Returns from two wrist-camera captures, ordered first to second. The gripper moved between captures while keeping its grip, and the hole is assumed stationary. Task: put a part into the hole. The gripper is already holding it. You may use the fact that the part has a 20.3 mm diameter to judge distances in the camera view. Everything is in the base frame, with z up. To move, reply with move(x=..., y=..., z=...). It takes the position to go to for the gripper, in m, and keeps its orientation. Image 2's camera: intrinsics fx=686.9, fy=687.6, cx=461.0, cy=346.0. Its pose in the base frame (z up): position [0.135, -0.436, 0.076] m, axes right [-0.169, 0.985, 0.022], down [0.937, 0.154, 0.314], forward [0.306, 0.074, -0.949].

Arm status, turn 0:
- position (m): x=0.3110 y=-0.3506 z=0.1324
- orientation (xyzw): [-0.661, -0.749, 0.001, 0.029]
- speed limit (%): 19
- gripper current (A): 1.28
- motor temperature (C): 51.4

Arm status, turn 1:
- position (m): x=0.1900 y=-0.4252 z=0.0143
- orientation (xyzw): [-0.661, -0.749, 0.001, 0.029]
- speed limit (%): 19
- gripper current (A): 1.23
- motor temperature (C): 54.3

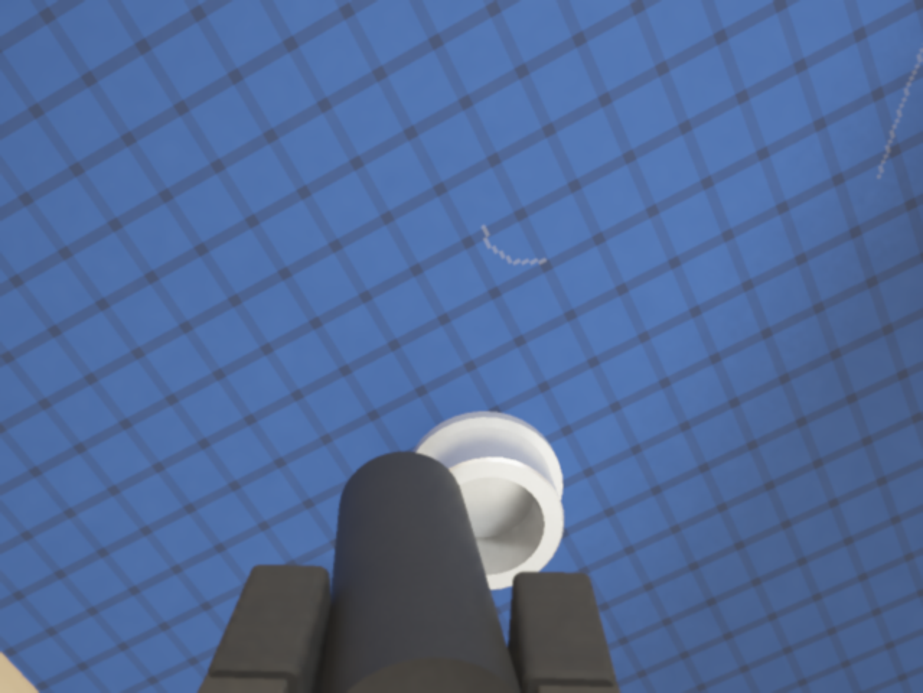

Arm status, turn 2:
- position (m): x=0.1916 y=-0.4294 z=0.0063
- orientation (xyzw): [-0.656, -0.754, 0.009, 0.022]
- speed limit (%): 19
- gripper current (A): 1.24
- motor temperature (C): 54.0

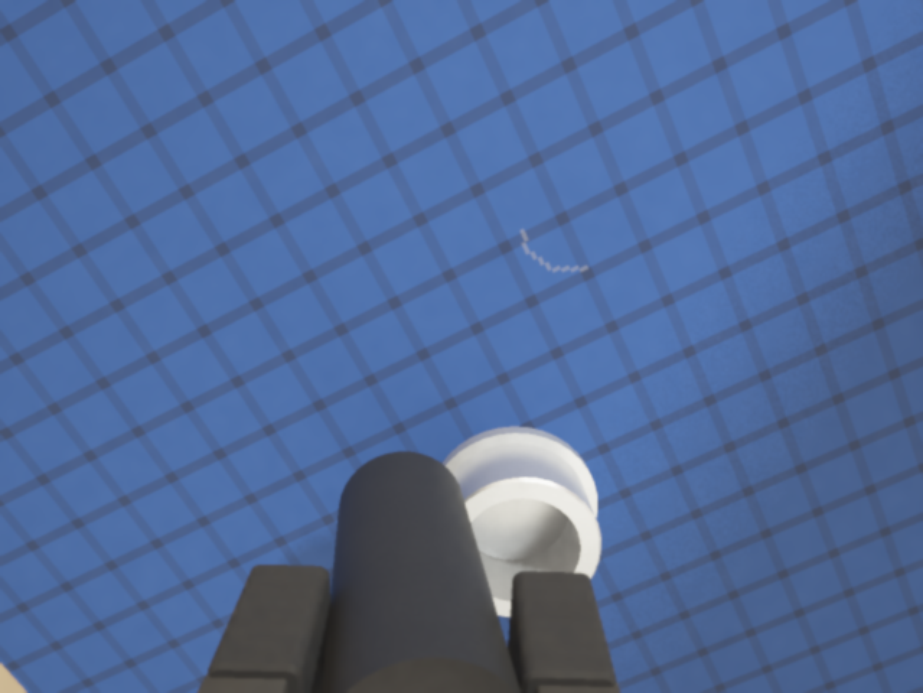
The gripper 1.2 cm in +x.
move(x=0.2036, y=-0.4294, z=0.0063)
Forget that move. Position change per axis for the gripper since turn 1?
x=0.0016 y=-0.0042 z=-0.0080
